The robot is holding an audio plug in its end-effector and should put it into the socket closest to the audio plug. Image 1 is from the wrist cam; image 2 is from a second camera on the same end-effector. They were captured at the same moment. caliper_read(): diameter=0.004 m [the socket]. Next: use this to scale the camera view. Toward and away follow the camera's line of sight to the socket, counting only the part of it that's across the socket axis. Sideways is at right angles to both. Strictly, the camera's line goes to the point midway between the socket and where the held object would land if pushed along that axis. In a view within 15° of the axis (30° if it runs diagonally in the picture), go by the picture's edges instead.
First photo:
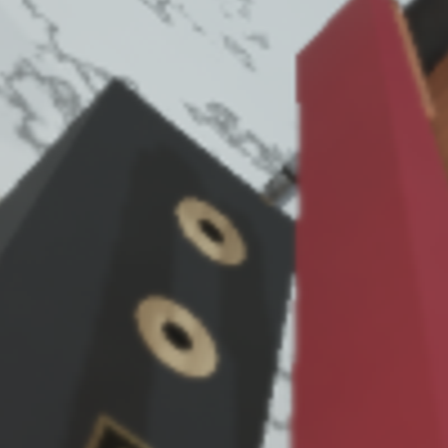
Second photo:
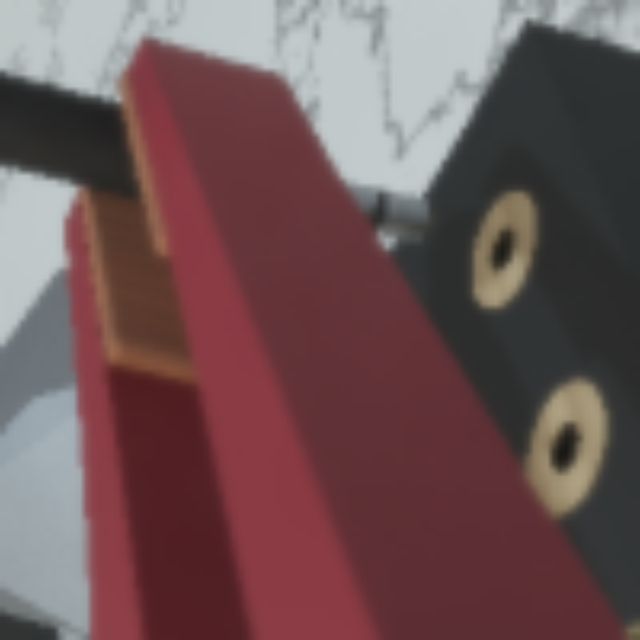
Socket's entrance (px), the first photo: [211, 231]
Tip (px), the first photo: [270, 200]
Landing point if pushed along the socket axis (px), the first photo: [222, 247]

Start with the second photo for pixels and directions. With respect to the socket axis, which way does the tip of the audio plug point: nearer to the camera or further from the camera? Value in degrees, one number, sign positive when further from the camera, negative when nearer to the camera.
-2
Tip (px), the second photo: [425, 221]

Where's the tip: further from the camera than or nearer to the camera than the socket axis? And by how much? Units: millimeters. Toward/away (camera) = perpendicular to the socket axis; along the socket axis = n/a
2.3 mm nearer

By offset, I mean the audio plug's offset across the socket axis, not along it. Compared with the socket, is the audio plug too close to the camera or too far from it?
Too close
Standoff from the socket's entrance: 8.7 mm
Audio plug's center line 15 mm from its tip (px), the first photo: [355, 110]
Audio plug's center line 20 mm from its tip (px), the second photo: [191, 167]
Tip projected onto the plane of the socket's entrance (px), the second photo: [518, 243]

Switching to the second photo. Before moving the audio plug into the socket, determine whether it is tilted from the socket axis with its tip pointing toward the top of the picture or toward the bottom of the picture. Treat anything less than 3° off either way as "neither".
neither
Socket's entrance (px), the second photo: [503, 249]
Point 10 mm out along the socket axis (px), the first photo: [266, 178]
